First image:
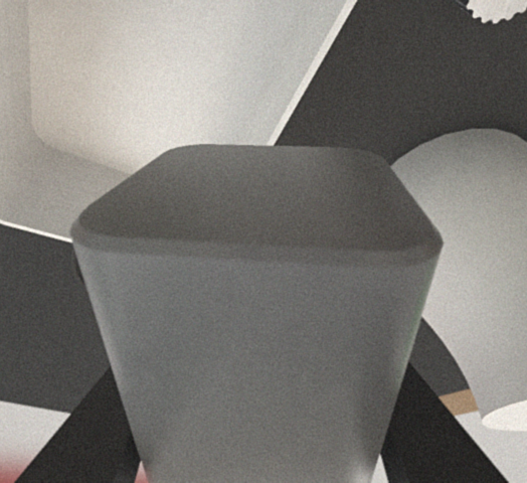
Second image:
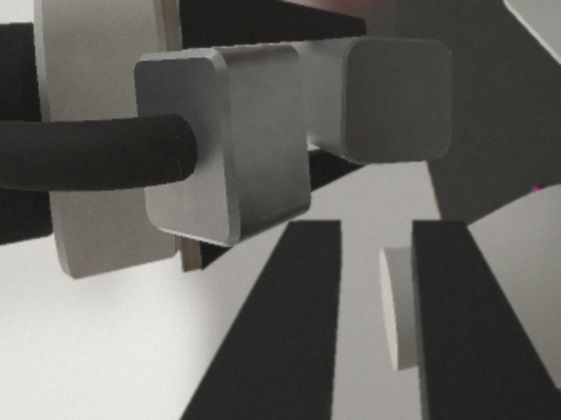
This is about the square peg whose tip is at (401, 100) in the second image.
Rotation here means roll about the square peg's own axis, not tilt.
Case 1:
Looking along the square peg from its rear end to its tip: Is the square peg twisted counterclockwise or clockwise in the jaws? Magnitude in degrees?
counterclockwise, 6°
